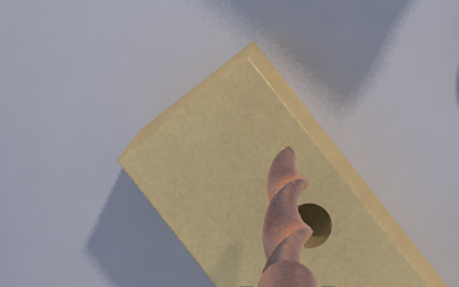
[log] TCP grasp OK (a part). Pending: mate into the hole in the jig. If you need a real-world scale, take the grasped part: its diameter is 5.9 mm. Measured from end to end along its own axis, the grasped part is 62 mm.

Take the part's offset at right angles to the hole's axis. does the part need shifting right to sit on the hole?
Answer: yes
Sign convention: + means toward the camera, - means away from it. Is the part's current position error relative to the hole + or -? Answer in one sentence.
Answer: The error is +.
